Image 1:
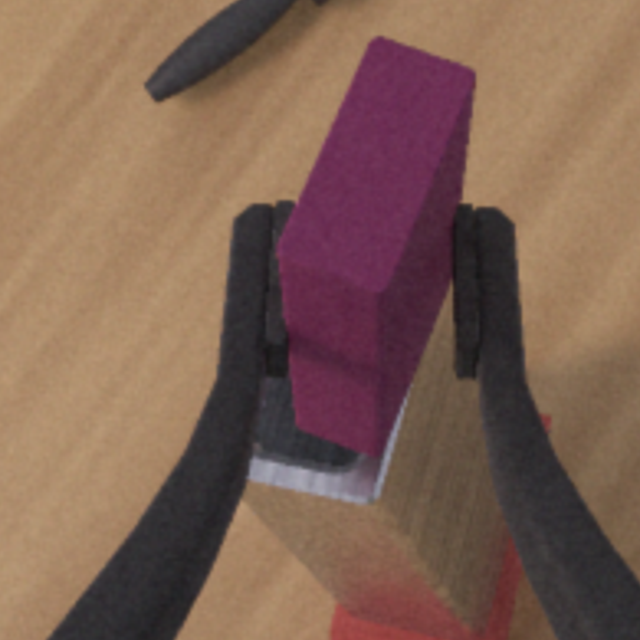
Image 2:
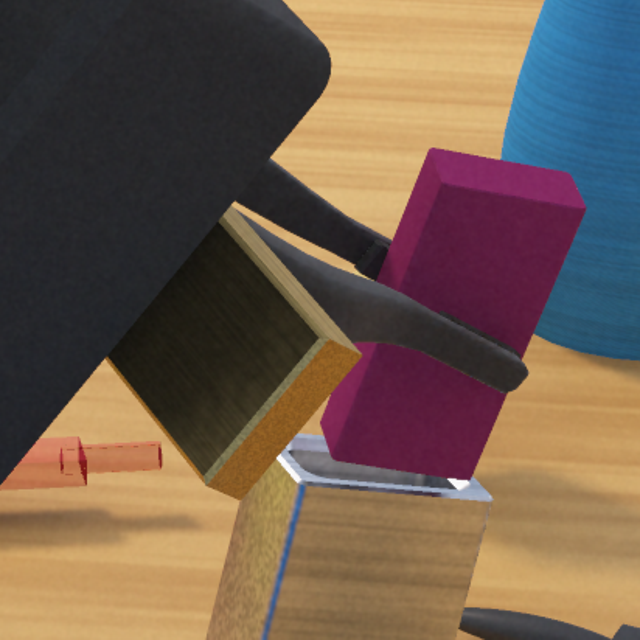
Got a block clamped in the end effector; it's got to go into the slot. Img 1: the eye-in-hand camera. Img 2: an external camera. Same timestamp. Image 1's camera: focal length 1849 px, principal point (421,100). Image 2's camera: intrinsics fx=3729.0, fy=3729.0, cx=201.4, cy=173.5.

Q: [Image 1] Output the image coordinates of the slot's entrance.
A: (331,349)
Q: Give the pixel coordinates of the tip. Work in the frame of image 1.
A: (375,350)
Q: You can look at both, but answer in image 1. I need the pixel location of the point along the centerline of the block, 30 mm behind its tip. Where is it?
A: (378,205)
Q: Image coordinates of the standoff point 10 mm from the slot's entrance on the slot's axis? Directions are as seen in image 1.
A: (300,303)
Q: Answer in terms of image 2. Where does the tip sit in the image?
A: (394,451)
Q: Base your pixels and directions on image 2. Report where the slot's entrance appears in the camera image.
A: (375,463)
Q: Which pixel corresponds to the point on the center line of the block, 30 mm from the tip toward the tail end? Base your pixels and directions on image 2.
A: (484,235)
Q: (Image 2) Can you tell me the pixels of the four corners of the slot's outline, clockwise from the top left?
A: (285,439), (433,453), (465,486), (314,473)
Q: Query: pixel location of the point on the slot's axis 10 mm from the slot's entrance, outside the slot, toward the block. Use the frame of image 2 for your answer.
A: (396,383)
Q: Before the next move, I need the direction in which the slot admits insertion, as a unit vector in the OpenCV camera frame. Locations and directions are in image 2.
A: [-0.22, 0.94, 0.27]
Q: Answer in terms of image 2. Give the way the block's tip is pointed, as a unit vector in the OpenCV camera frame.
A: [-0.30, 0.83, 0.48]
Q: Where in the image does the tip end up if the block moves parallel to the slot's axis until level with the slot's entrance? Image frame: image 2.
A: (387,481)
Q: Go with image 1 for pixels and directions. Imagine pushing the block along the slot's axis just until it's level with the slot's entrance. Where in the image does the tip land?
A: (385,366)
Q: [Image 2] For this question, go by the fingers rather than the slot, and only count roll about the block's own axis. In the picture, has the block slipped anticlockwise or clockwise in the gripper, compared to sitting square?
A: clockwise
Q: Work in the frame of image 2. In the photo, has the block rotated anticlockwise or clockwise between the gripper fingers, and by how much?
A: It has rotated 21° clockwise between the fingers.
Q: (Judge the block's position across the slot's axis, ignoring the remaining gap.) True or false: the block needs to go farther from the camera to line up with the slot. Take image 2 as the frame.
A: True
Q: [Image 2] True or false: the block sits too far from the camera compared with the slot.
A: False
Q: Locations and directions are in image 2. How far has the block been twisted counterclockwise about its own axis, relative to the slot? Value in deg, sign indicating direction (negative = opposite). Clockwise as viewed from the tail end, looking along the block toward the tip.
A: -5
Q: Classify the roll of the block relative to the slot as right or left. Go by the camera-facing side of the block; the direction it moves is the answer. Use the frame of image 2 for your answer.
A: left
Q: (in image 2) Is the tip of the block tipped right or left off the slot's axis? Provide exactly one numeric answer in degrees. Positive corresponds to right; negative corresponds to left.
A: -7
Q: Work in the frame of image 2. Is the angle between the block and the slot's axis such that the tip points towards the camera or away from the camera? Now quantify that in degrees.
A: away, 12°
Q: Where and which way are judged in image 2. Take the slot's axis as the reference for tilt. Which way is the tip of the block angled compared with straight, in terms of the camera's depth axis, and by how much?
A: Away from the camera, 12°
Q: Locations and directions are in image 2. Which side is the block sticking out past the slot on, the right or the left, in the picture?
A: right
